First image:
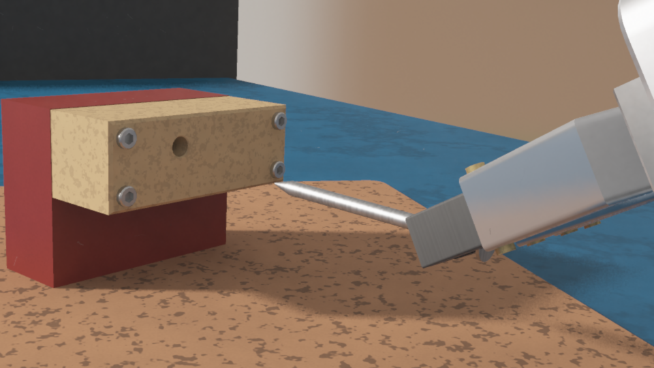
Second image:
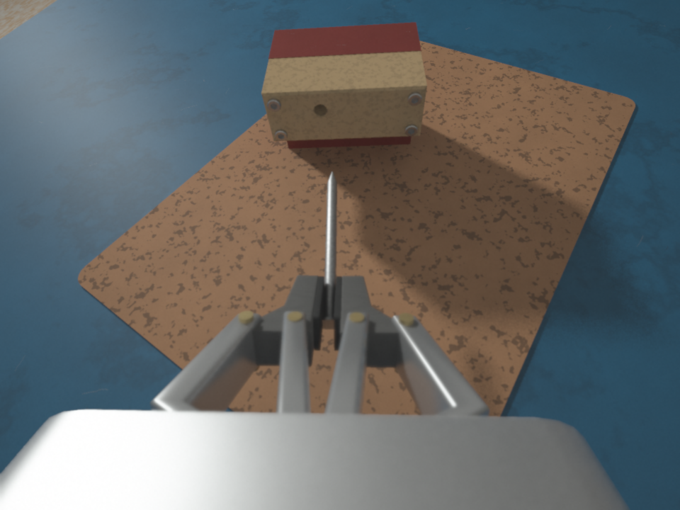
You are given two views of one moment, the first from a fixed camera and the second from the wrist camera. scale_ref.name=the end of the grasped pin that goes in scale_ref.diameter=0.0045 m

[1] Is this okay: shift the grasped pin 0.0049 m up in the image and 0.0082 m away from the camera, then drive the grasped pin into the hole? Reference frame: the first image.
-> No. That move goes the wrong way. Swing the grasped pin's back end 2° up in the image, pivoting on its tip. Move the grasped pin 0.0049 m up in the image and 0.0082 m towards the camera. Then slide it straight in.
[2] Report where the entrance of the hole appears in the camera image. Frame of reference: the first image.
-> (180, 146)
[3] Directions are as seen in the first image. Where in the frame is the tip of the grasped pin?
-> (275, 183)
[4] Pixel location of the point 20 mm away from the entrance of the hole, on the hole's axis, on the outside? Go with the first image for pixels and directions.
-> (222, 155)
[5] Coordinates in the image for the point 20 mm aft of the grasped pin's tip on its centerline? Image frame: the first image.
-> (324, 197)
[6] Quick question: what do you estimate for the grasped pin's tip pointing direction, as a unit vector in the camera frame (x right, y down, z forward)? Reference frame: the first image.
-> [-0.77, -0.21, 0.60]
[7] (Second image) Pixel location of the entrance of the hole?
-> (320, 110)
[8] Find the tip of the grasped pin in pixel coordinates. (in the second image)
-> (332, 172)
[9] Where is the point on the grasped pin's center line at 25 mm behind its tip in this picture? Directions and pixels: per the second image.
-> (331, 215)
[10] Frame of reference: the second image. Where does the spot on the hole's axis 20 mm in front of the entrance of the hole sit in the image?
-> (318, 136)
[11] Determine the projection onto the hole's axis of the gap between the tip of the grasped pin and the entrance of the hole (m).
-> 0.0368
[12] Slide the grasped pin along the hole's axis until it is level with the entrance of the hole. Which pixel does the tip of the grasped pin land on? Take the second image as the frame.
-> (334, 121)
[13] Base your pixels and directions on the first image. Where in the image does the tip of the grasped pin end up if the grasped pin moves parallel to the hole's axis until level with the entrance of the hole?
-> (195, 165)
